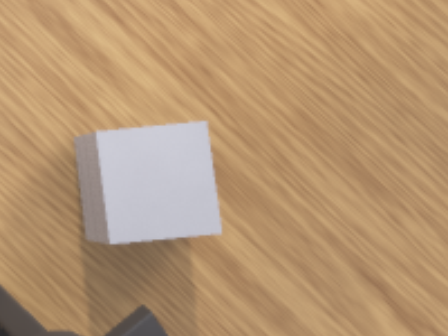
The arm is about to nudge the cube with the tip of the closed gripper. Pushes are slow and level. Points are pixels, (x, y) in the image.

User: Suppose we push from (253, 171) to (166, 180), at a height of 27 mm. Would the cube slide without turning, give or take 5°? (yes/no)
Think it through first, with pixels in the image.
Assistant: In the image, it goes mostly left.
The center of mass is at (144, 182). Projected to the push's height, it's at (150, 182).
The push's line passes through the center of mass.
Pushing left, through the center of mass, slides it with almost no turn.
Answer: yes
